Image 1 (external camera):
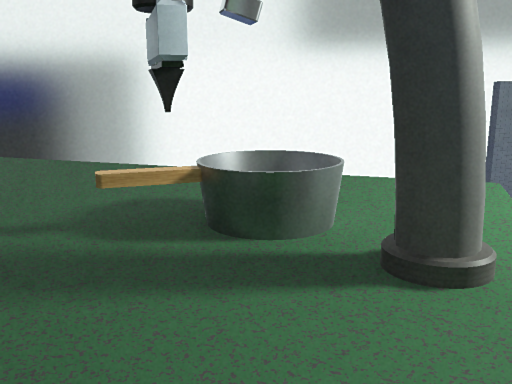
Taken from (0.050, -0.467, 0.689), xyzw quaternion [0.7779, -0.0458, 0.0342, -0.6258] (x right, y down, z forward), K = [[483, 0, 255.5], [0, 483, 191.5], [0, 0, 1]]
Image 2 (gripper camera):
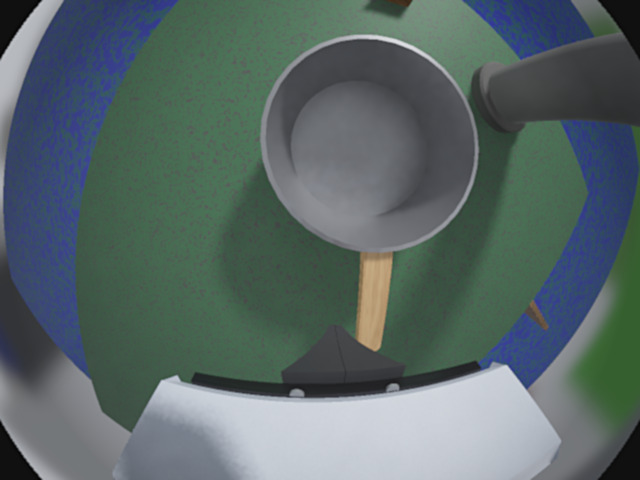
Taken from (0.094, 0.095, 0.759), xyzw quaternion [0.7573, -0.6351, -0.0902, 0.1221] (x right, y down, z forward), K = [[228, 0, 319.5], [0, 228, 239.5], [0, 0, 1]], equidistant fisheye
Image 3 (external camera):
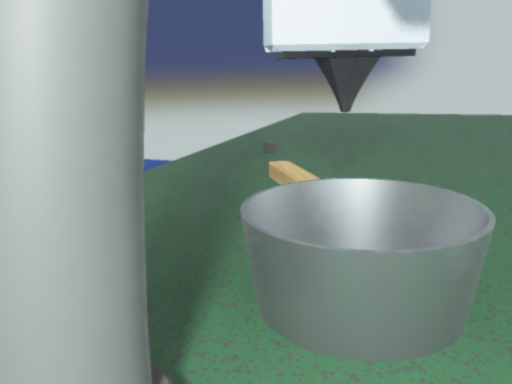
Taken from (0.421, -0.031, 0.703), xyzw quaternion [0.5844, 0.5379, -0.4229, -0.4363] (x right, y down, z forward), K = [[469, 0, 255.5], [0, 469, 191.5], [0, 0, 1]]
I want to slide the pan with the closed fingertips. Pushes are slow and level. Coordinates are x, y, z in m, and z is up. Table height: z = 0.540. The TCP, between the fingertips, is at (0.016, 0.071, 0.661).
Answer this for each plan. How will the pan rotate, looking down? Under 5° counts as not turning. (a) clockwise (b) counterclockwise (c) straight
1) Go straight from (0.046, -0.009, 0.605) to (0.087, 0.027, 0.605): c
